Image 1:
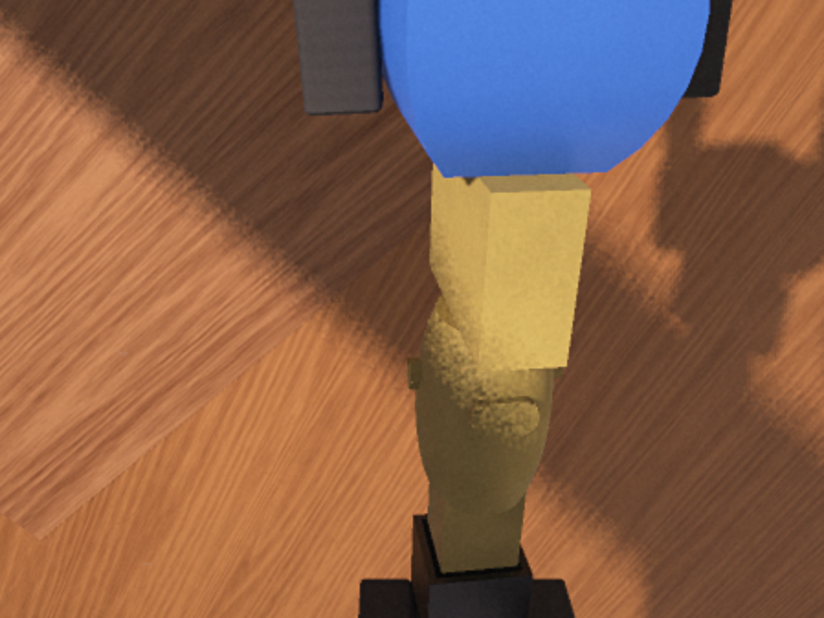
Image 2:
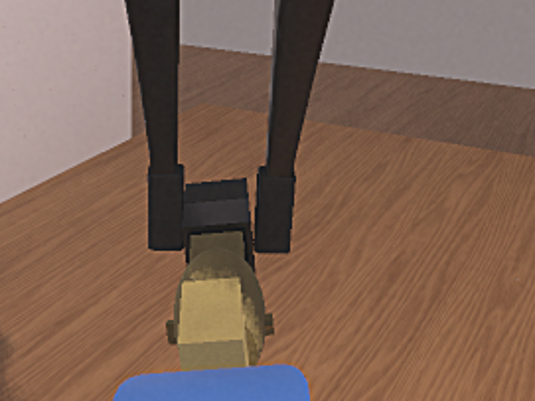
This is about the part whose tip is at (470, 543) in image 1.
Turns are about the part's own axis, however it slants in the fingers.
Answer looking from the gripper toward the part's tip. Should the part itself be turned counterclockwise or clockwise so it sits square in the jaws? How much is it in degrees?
clockwise, 9.2°
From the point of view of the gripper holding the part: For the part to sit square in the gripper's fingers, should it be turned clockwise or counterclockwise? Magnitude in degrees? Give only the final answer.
clockwise, 9.2°
